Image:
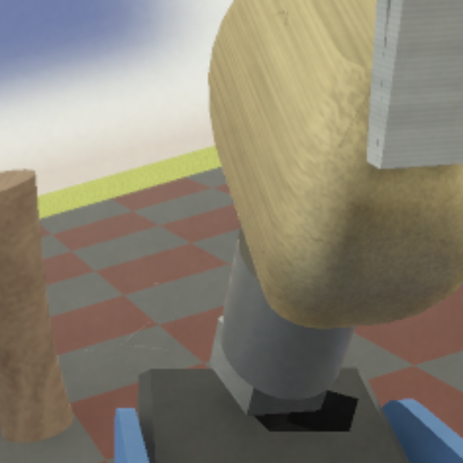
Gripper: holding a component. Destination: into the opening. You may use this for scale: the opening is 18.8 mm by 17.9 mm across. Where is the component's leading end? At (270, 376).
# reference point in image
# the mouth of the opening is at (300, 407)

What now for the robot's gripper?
Swing the component's back end 8° to the left and 22° away from the viewer, pivoting on its tip. Turn it 9° clockwise, as seen from its back end. Shift the component 5 mm to the right and 2 mm toward the viewer. Then guide it straight in.
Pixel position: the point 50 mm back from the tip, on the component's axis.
(350, 89)
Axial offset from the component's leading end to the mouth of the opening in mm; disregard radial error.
4 mm
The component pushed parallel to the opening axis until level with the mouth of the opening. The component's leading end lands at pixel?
(268, 400)
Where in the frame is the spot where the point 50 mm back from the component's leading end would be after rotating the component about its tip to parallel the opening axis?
(299, 31)
